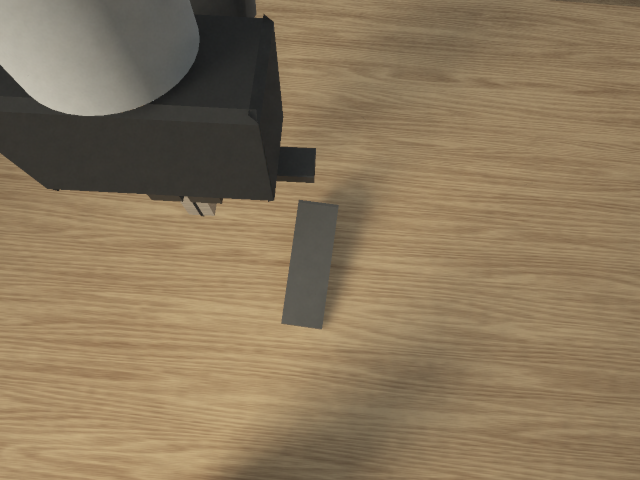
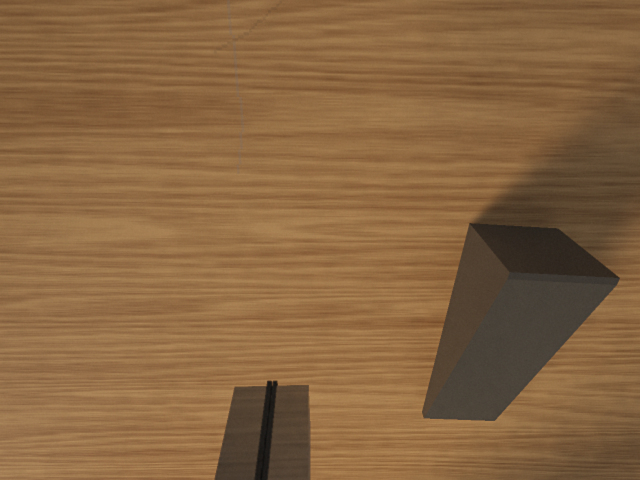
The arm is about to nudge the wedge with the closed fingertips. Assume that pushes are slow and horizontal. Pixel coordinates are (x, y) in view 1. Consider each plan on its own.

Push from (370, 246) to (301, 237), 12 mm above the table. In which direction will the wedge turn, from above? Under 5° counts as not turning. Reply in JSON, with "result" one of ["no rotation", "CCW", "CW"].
{"result": "CCW"}

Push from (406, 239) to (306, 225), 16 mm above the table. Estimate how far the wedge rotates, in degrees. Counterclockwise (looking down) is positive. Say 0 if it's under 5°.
33

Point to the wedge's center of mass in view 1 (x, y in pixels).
(312, 251)

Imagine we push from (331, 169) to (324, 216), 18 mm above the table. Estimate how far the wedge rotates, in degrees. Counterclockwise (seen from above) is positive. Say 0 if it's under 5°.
0

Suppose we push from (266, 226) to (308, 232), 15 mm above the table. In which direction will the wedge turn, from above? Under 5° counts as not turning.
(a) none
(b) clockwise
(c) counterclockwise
b

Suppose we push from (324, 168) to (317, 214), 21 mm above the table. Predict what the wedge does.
It slides along with almost no turn.

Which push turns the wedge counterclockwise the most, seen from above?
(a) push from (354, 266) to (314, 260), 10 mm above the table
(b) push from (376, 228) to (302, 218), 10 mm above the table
(b)
